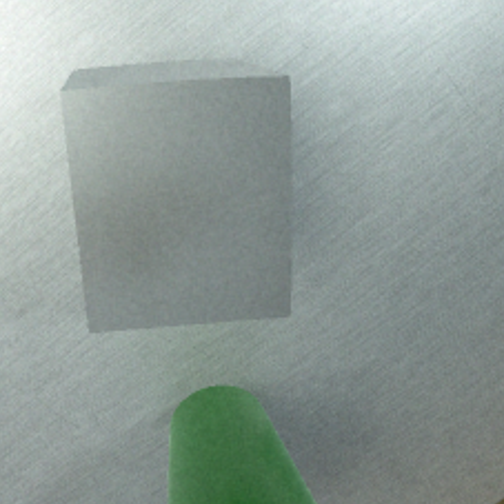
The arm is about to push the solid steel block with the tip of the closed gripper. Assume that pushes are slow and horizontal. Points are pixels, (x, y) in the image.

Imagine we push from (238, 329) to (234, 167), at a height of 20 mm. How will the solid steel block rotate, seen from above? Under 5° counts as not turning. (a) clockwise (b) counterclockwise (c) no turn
b
